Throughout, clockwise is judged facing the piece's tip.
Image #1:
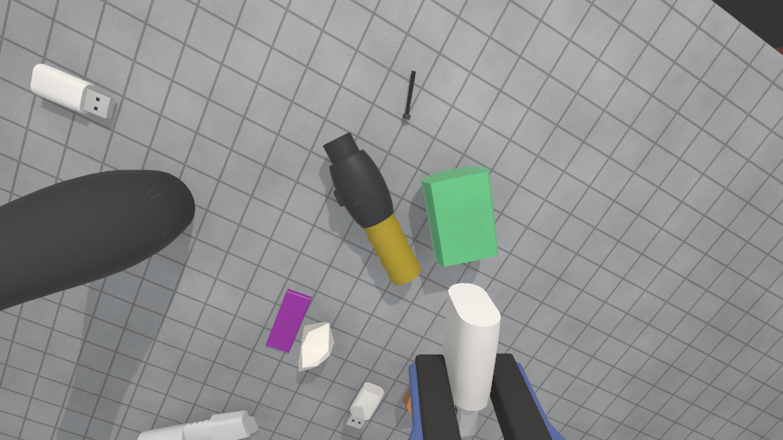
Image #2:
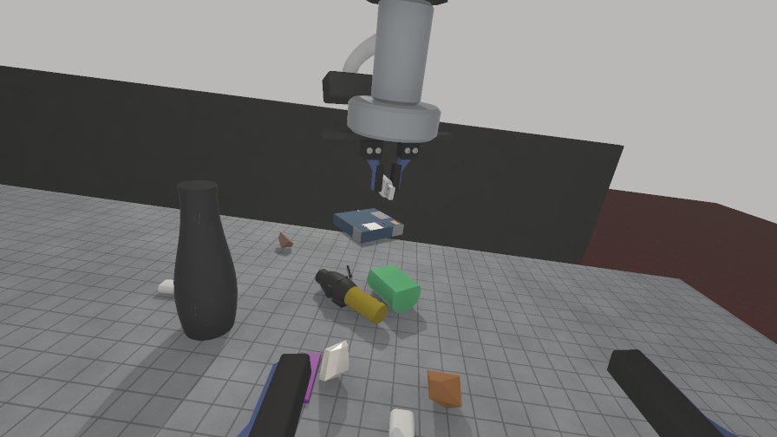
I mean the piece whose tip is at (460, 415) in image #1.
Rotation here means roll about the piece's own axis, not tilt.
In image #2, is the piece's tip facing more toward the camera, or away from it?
toward
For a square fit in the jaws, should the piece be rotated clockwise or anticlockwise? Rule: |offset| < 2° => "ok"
anticlockwise
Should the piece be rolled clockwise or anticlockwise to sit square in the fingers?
anticlockwise
